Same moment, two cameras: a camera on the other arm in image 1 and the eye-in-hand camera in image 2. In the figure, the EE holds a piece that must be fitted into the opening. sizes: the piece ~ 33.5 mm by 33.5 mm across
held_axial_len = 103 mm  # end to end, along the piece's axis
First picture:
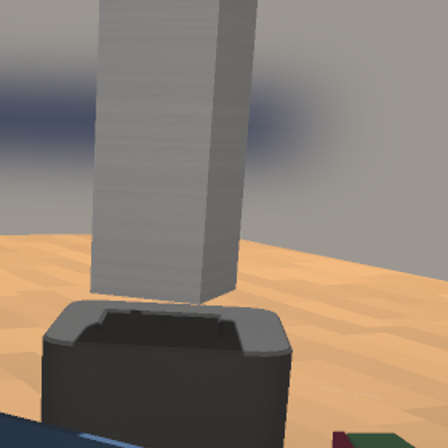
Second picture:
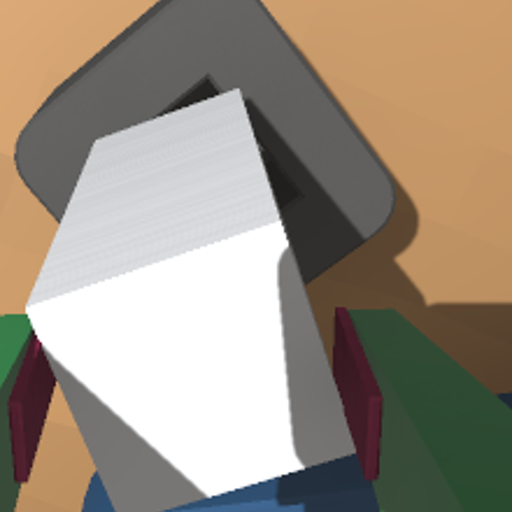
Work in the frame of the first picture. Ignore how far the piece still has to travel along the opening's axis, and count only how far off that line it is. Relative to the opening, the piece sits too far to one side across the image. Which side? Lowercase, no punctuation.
right
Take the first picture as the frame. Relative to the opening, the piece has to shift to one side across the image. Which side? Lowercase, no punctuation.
left
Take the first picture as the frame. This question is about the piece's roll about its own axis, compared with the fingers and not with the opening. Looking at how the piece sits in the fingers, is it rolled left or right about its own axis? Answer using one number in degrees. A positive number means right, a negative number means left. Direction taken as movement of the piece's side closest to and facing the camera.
19
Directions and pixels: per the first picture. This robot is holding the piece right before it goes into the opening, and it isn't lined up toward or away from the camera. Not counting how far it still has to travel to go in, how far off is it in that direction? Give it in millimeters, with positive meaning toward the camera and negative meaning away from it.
-2.4 mm
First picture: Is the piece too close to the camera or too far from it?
Too far
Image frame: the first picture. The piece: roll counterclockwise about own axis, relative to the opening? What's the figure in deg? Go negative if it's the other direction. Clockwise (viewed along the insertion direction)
-19
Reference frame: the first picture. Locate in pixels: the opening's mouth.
(160,321)
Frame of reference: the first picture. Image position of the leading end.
(164,291)
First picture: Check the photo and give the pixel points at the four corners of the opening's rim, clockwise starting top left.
(107,309), (218,314), (219,336), (96,329)
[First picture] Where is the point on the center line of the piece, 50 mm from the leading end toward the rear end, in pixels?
(174,114)
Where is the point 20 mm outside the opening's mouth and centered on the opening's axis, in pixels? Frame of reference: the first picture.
(164,254)
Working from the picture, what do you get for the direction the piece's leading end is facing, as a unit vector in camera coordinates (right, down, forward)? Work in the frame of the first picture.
[-0.03, 0.96, 0.29]
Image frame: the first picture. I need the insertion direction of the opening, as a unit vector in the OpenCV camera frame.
[-0.03, 0.96, 0.29]
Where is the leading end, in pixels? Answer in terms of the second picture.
(191,184)
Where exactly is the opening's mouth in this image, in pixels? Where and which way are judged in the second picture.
(195,185)
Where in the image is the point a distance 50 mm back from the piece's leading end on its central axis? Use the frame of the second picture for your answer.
(193,254)
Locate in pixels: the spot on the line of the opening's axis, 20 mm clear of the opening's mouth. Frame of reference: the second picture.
(196,208)
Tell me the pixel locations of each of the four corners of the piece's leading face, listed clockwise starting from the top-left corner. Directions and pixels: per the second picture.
(95,140), (238,87), (285,227), (148,274)
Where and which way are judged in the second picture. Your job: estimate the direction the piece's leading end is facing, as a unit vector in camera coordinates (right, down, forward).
[0.03, -0.36, 0.93]
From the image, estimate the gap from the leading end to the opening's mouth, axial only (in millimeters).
8.8 mm
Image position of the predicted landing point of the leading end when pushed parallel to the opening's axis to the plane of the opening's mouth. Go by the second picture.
(191,175)
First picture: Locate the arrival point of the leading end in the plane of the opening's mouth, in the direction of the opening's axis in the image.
(163,320)
